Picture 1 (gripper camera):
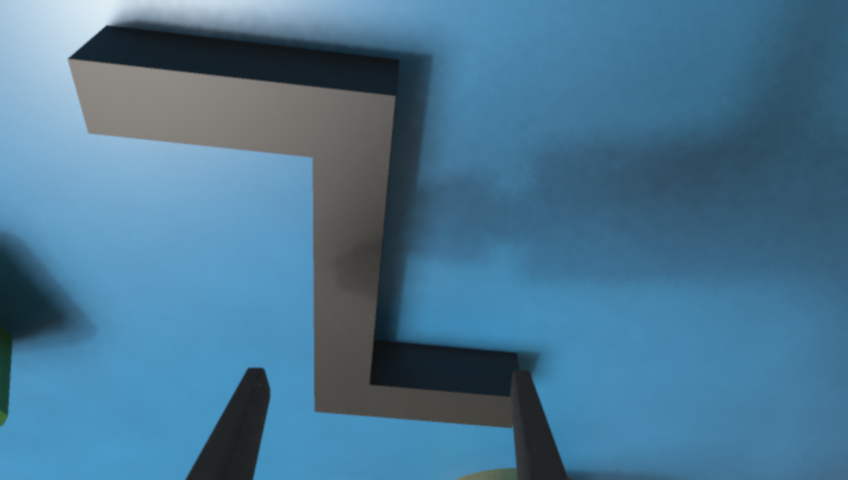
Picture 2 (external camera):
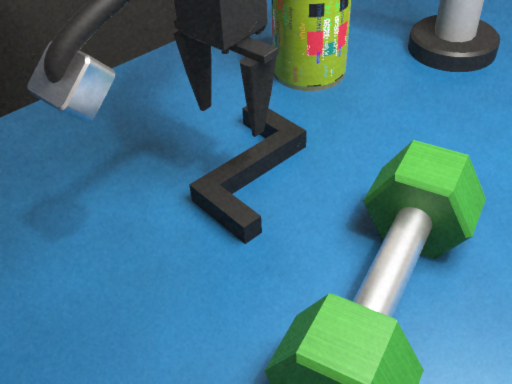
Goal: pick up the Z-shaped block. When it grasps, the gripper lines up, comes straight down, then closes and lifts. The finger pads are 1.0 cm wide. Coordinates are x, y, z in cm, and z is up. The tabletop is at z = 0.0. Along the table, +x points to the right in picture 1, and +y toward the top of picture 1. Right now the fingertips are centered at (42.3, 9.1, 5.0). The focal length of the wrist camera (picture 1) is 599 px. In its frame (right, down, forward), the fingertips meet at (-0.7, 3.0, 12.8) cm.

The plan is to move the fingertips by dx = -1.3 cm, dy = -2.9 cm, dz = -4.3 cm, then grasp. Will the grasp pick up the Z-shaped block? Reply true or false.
true
